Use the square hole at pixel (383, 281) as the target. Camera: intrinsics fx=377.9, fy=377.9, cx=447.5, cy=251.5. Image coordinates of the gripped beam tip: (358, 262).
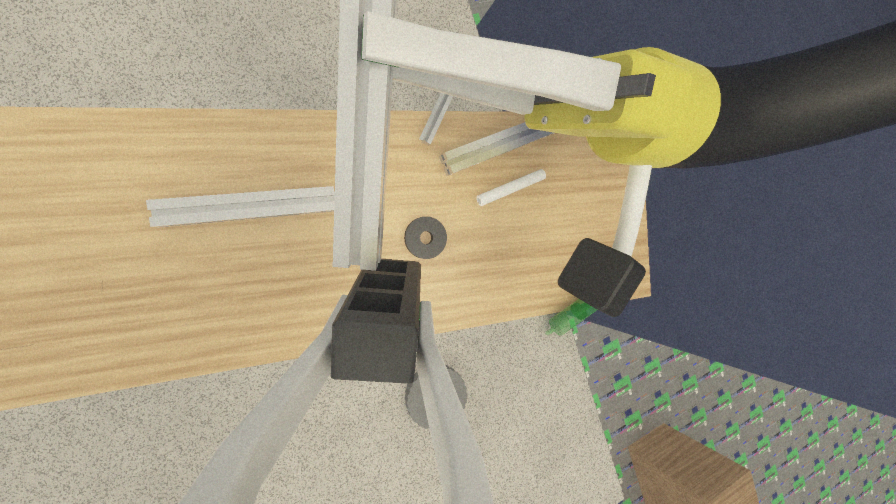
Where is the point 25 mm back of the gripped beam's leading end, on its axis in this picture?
(360, 212)

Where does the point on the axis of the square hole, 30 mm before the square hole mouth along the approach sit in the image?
(387, 220)

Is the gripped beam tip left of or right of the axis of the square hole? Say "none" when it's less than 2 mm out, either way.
Left

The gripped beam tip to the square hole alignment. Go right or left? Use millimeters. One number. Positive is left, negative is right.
-12.5

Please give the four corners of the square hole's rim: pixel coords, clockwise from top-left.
(365, 272), (405, 276), (403, 290), (358, 287)

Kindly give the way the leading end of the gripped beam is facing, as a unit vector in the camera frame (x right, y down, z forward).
[-0.11, 0.96, 0.26]

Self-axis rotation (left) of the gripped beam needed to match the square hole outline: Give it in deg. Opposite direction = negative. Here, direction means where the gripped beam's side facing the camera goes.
-1.3

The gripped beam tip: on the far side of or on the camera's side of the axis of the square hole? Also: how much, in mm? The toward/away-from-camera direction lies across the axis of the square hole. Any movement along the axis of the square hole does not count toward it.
7.9 mm to the far side

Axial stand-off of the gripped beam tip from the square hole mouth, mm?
6.5 mm

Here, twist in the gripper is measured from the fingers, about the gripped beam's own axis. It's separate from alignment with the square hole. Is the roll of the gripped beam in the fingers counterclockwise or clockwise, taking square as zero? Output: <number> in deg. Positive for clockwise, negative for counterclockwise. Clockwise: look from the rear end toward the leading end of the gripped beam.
26.6

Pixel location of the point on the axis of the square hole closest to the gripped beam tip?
(384, 268)

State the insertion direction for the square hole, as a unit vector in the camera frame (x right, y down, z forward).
[-0.11, 0.96, 0.26]

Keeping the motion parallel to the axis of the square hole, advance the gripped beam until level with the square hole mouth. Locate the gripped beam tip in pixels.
(357, 274)

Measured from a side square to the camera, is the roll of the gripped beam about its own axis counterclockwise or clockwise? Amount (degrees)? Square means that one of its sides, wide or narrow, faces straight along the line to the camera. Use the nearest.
10.1° clockwise

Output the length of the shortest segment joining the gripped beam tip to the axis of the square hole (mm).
14.8
